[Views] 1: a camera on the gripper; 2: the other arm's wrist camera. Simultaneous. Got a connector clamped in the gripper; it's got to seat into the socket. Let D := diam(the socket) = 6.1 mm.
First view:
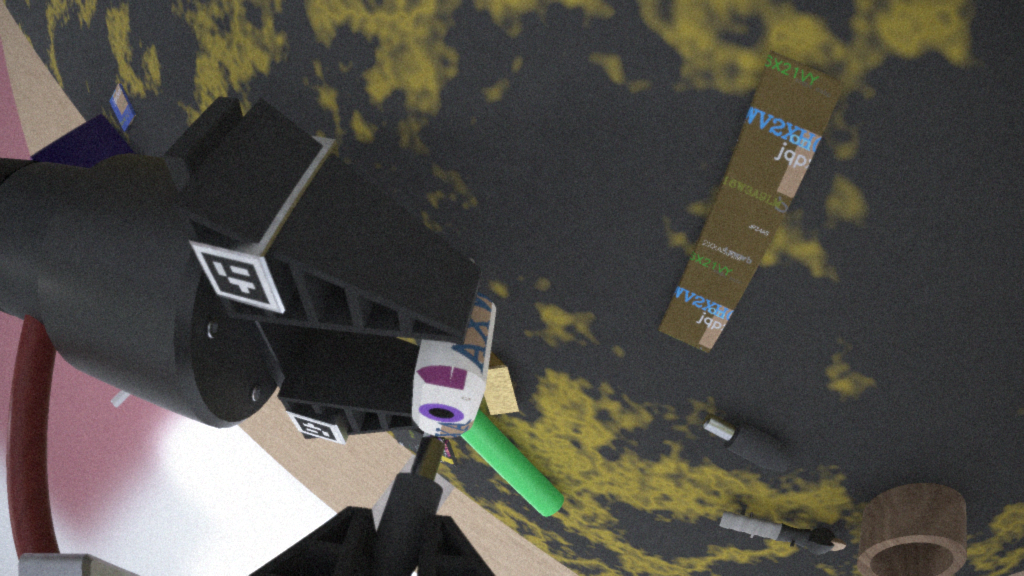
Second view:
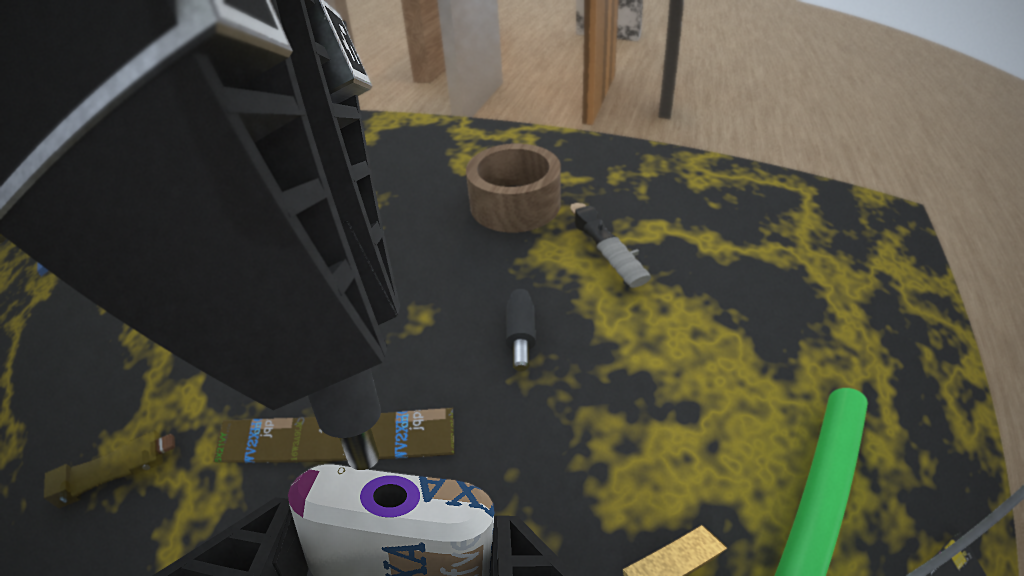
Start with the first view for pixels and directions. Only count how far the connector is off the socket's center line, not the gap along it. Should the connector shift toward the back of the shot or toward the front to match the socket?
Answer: Toward the back
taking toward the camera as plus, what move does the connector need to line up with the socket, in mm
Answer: -4 mm
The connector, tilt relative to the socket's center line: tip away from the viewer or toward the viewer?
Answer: Away
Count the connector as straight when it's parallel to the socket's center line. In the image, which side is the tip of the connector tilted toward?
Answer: Right
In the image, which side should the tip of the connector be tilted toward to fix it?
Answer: Left
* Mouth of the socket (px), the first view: (441, 413)
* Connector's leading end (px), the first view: (434, 439)
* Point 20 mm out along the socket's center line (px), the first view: (427, 495)
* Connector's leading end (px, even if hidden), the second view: (364, 461)
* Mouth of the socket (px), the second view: (390, 495)
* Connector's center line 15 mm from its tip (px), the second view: (342, 395)
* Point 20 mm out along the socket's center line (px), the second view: (381, 405)
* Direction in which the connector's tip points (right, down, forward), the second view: [0.04, 0.86, 0.50]
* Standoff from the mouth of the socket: 8 mm
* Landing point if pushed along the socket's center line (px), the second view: (369, 494)
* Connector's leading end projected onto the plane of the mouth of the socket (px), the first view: (440, 406)
